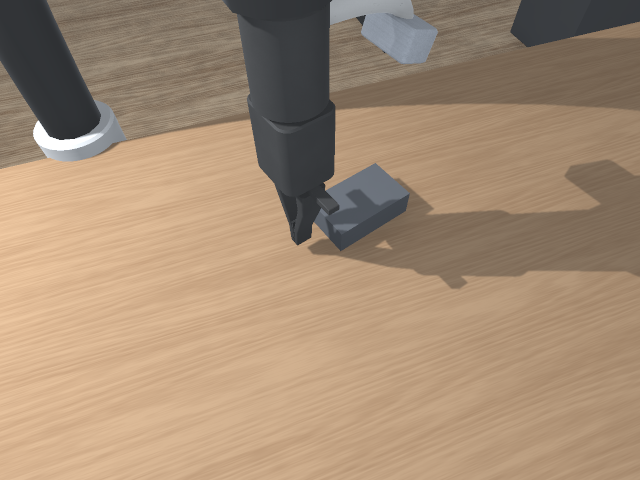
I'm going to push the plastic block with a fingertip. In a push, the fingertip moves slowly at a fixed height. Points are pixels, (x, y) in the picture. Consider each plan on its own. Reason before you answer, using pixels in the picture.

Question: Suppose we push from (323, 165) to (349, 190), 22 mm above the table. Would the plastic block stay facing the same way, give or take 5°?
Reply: Center of mass: (358, 205)
The line of the push goes through the center of mass.
That leaves almost no lever to turn it.
Answer: Yes

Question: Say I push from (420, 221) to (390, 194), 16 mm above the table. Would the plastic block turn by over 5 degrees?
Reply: Center of mass: (358, 205)
Looking along the push, its line passes 33 mm right of the center of mass.
Pushing on the right turns it counterclockwise.
Answer: Yes

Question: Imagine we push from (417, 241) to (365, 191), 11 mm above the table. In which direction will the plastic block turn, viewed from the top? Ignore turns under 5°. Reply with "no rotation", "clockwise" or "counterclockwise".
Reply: Center of mass: (358, 205)
Looking along the push, its line passes 19 mm right of the center of mass.
Pushing on the right turns it counterclockwise.
Answer: counterclockwise
